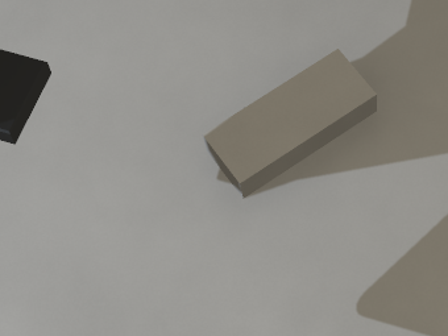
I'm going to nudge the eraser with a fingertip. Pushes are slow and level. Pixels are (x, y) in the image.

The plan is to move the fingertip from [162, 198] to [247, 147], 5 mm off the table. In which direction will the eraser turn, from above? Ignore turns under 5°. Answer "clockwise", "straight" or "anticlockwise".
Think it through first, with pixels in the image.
In the image, it goes mostly right.
The center of mass is at [291, 122].
The push's line passes through the center of mass.
Pushing right, through the center of mass, slides it with almost no turn.
Answer: straight
